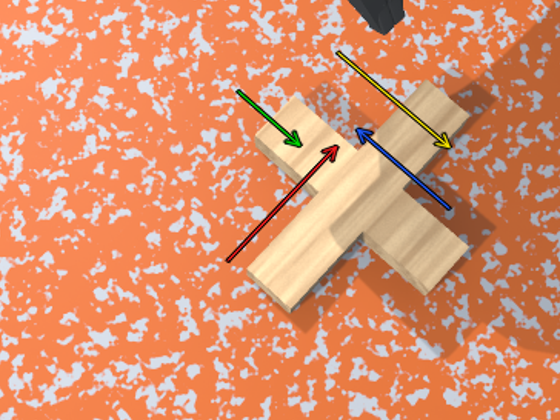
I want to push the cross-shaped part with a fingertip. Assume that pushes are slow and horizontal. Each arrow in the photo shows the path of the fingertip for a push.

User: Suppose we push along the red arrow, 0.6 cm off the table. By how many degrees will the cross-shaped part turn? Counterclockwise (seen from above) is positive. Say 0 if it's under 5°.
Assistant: -29
